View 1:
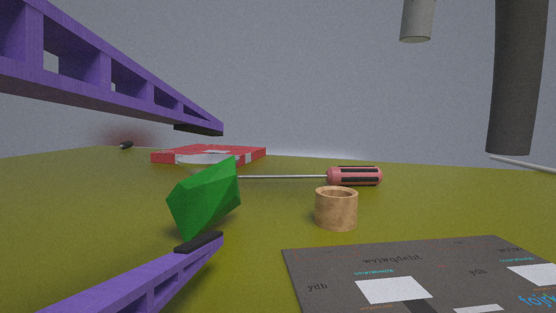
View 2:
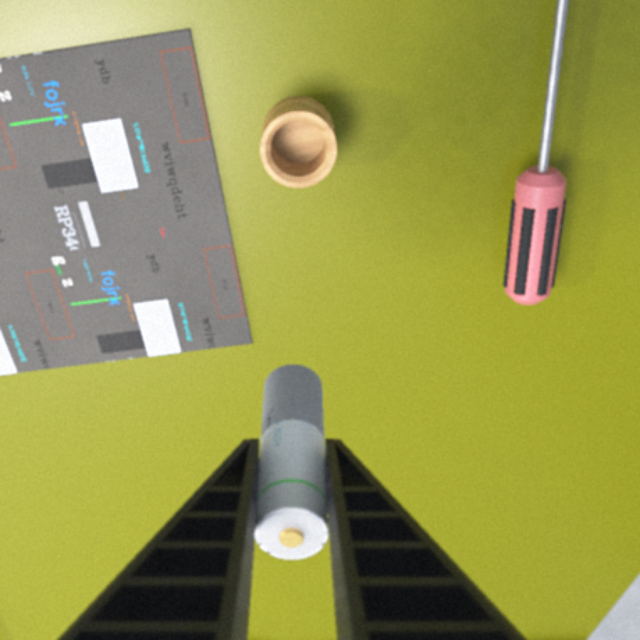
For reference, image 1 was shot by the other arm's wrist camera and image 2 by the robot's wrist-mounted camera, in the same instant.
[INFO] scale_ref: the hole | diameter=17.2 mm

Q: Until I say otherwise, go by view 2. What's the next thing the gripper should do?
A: Tilt the grasped piece's tail end 2.1° closer to the camera, pivoting on its tip. Shift the grasped piece 2.1 mm right and 34.5 mm closer to the camera. Then slide it straight in.
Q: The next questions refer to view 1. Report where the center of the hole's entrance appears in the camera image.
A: (336, 191)
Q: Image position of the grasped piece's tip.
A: (414, 40)
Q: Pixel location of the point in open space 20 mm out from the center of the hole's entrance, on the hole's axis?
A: (338, 155)
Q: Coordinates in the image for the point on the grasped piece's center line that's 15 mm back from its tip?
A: (418, 7)
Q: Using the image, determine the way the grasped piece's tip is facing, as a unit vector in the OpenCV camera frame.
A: [-0.05, 0.98, 0.19]
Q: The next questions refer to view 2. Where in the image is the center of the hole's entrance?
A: (298, 150)
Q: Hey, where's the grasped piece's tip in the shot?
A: (293, 387)
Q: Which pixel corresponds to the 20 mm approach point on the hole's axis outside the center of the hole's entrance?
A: (298, 171)
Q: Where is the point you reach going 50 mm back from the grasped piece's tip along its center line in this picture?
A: (291, 535)
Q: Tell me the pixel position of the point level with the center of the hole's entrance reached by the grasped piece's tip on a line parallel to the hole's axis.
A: (293, 256)
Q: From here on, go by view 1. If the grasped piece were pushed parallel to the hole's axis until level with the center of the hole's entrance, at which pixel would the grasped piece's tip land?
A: (399, 192)
